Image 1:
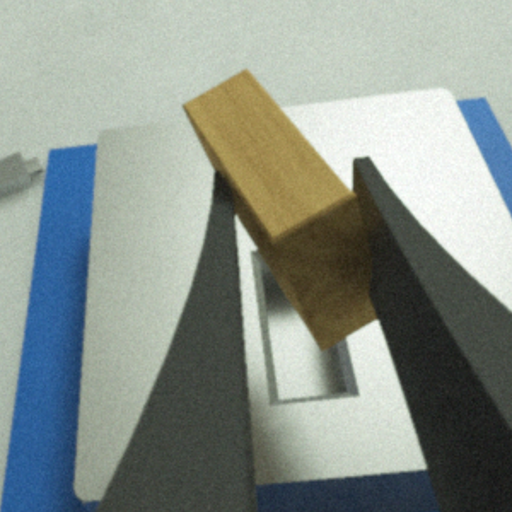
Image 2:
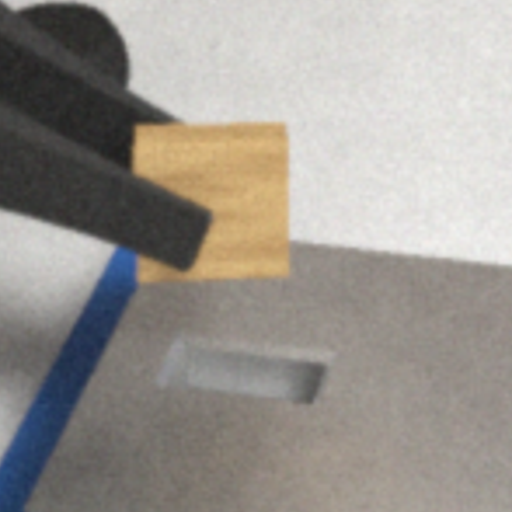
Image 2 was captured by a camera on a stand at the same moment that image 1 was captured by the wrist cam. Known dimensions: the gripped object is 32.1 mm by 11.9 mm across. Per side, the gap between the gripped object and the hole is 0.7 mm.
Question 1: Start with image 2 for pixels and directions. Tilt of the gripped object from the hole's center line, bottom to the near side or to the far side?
near side
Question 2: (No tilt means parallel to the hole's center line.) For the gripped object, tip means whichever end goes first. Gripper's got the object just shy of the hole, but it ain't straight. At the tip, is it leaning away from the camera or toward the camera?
Toward
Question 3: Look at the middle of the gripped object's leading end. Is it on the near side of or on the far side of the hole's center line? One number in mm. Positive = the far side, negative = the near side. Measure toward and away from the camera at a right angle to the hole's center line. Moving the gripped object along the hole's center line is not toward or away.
2
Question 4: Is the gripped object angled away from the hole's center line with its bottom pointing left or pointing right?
left
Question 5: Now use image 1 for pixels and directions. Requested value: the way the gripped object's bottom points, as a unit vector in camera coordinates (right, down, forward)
[0.33, 0.60, 0.73]
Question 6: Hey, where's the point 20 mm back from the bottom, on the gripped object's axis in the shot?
(277, 193)
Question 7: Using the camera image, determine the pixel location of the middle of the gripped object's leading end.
(306, 263)
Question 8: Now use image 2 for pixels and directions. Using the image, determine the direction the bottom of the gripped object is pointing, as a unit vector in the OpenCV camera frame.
[-0.03, 0.94, 0.34]
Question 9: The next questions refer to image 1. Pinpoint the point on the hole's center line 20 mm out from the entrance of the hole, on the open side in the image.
(300, 261)
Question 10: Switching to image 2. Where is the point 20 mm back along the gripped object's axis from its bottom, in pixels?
(211, 183)
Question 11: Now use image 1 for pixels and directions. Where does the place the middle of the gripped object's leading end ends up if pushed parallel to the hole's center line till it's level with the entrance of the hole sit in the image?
(304, 340)
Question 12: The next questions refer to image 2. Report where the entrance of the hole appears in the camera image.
(246, 367)
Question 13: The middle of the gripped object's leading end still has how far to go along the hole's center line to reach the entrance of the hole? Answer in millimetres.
27 mm
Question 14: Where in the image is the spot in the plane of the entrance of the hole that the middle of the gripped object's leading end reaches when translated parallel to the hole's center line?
(222, 364)
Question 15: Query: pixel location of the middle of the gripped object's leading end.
(213, 268)
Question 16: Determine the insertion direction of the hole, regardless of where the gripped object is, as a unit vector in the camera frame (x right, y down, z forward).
[0.01, 0.84, 0.54]
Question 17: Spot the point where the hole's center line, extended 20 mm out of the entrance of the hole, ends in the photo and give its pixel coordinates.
(240, 298)
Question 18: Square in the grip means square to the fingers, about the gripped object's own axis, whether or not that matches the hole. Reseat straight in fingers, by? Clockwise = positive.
+21°
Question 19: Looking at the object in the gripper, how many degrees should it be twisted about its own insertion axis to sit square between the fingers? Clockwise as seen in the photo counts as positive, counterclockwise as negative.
21°
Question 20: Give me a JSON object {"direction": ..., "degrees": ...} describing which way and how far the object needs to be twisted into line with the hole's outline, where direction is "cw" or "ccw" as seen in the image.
{"direction": "cw", "degrees": 19}
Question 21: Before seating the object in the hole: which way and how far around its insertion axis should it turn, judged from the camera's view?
clockwise 19°
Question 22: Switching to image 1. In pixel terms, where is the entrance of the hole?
(299, 316)
